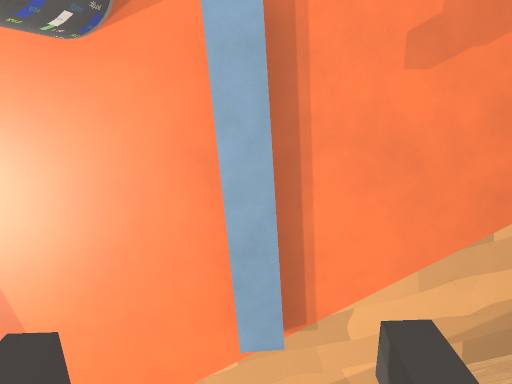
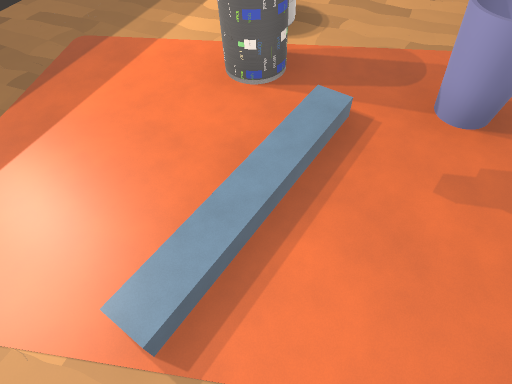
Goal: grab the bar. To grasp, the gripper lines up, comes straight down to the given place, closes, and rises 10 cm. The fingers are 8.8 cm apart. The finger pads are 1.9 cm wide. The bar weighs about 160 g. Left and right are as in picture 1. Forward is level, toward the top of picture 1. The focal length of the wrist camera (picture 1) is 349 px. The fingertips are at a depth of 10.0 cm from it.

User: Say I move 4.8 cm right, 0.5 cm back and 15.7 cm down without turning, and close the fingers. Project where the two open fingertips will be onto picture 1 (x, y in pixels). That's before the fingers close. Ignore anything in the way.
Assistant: (244, 194) and (366, 190)

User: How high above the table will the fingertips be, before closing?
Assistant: 0.2 cm

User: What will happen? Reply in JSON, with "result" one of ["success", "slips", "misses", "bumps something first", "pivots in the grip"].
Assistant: {"result": "bumps something first"}
